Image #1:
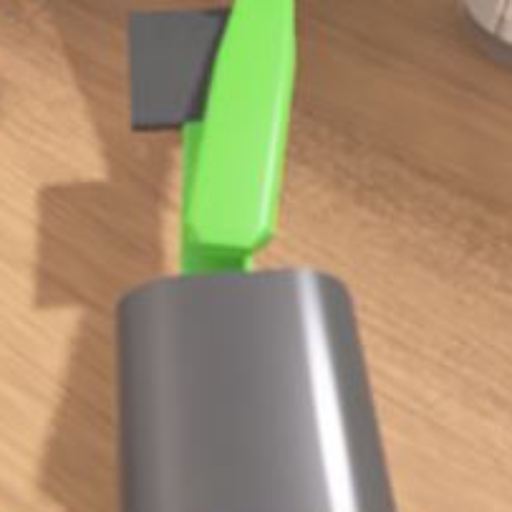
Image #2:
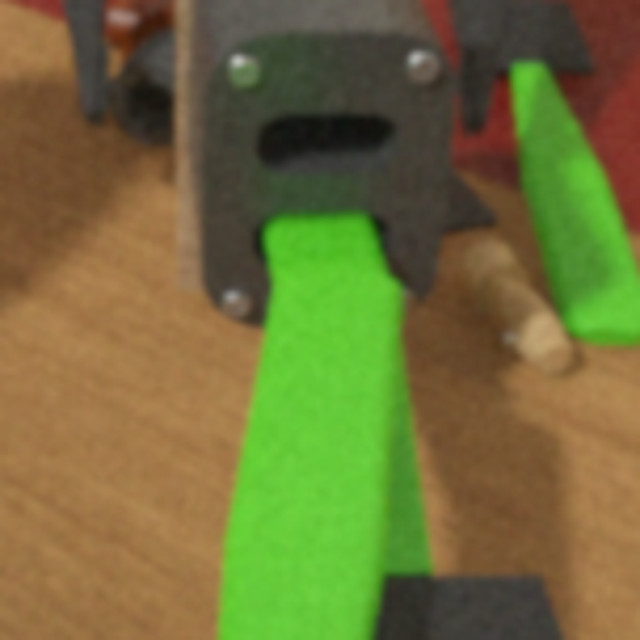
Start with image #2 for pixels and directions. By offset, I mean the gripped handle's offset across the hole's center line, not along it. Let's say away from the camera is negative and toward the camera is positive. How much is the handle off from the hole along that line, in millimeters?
-5.4 mm

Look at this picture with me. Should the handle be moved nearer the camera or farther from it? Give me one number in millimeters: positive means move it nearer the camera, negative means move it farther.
+5.4 mm

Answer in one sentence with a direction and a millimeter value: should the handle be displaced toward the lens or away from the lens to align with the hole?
It should be displaced 5.4 mm toward the lens.

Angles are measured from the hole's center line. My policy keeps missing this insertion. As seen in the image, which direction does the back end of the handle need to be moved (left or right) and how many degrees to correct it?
Right, 12 degrees

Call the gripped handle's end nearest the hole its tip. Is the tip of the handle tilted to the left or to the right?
The tip is tilted to the right.

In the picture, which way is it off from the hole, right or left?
left

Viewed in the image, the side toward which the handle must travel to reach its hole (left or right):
Right
